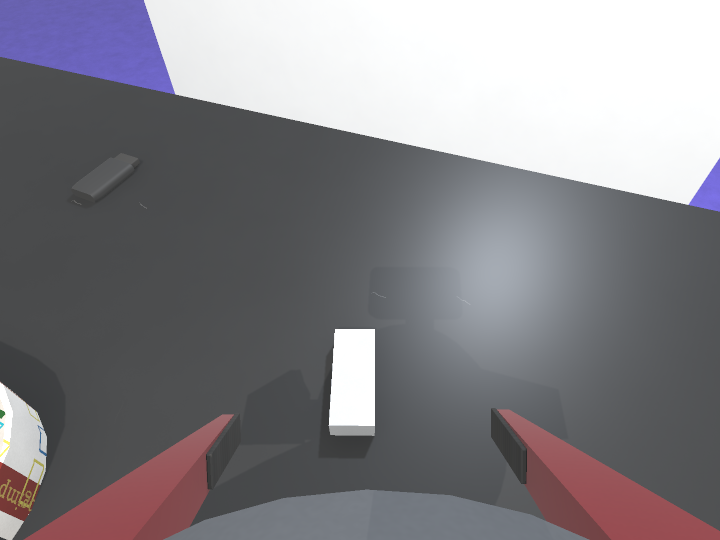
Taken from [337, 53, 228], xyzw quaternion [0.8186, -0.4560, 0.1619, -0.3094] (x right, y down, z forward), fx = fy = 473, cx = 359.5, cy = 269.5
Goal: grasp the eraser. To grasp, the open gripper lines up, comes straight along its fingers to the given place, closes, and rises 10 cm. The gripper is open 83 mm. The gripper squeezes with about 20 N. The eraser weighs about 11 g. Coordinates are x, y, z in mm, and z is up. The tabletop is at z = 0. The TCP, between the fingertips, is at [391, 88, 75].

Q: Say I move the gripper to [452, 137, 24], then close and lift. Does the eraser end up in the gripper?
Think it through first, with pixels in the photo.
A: Open fingertips: [268, 321] and [427, 318]
Their height above the table: 24 mm
Way in: clear.
Between the pads: nothing. They close 12 mm to the side of it.
Answer: No

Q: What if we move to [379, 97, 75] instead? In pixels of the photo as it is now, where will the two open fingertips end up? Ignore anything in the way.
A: [195, 443] and [450, 439]
